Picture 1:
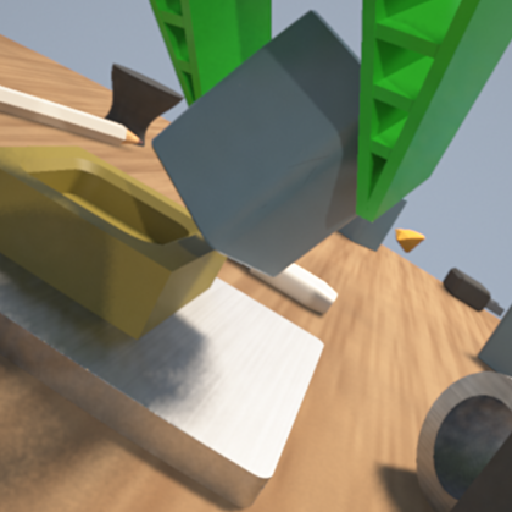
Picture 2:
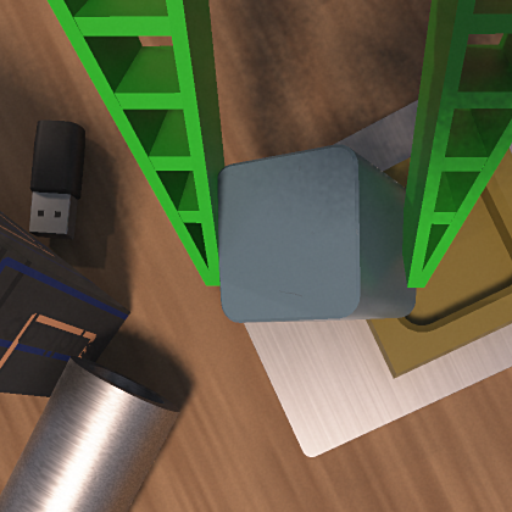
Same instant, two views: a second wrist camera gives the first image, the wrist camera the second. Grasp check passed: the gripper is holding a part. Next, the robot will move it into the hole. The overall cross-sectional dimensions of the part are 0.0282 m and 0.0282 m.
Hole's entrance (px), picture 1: [115, 196]
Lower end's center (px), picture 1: [213, 211]
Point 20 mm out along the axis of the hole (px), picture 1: [158, 109]
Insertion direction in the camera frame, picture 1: [-0.49, 0.81, 0.32]
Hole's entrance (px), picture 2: [444, 246]
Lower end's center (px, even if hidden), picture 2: [357, 258]
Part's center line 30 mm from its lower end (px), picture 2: [303, 244]
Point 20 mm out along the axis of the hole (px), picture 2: [457, 216]
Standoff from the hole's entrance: 9 mm
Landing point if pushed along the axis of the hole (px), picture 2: [357, 268]
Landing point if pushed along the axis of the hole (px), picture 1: [193, 249]

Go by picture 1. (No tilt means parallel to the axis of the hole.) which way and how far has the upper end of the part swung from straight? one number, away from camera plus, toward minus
-5°

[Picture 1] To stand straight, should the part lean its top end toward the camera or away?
away

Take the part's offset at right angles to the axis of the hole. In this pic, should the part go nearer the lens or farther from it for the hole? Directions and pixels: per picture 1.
Farther

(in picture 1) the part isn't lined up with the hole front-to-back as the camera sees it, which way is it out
forward, toward the camera

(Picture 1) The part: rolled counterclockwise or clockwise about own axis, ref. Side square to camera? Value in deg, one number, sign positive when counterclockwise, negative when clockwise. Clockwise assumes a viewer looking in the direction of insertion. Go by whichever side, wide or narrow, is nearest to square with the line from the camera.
-32

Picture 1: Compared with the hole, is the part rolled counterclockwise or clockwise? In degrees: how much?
Clockwise, 26 deg

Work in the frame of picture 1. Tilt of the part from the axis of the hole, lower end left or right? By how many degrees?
Left, 21 deg

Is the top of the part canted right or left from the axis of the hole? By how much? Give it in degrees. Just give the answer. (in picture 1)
Right, 21 deg

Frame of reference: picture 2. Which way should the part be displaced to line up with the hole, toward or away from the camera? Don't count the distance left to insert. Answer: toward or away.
away

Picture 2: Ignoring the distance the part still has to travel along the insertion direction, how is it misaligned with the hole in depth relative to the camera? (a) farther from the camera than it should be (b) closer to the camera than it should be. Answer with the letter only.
b

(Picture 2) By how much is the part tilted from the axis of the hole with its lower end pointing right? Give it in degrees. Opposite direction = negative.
17

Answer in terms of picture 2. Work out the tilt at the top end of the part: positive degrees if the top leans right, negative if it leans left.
-17°
